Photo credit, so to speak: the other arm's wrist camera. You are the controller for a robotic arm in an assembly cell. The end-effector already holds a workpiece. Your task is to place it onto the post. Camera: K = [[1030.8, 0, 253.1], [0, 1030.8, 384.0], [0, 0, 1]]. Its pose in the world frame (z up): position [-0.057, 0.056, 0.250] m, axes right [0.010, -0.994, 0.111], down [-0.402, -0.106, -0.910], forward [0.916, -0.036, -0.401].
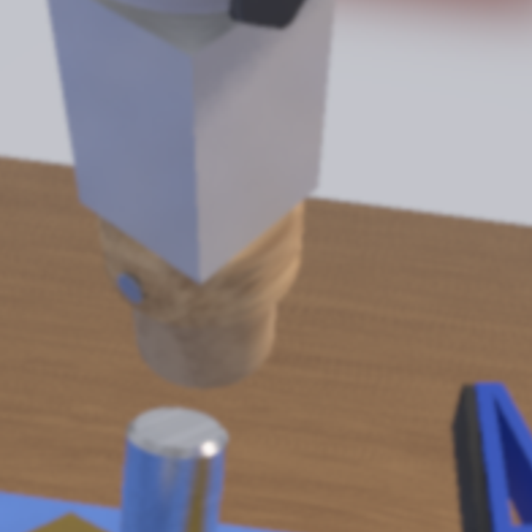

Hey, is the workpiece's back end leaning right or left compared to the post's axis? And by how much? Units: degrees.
left, 5°
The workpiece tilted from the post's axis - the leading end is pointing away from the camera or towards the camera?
away
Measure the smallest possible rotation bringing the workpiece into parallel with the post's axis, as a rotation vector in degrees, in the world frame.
[5, 30, 0]
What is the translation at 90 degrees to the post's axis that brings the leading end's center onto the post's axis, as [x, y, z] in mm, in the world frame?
[-2.3, 2.9, 0.0]
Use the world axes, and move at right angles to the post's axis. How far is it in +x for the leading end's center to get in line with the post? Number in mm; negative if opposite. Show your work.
Move right ≈ -2.9 mm, along [0.03, -1.00, 0.00]
Move away from the camera ≈ -2.2 mm, along [1.00, 0.03, 0.00]
x: -2.9 × 0.03 + -2.2 × 1.0 = -2.3 mm
Answer: -2.3
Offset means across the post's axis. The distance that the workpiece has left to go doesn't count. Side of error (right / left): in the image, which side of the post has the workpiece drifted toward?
Right
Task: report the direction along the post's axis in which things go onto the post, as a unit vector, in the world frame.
[0.00, 0.00, -1.00]
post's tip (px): (177, 427)
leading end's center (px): (205, 334)
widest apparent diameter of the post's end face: 86 px
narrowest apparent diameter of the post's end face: 38 px
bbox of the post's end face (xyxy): [134, 408, 220, 447]
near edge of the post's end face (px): (175, 447)
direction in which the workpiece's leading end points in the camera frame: [-0.02, 0.59, 0.81]
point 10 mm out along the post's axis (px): (183, 370)
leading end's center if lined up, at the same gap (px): (186, 337)
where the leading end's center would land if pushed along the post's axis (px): (196, 423)
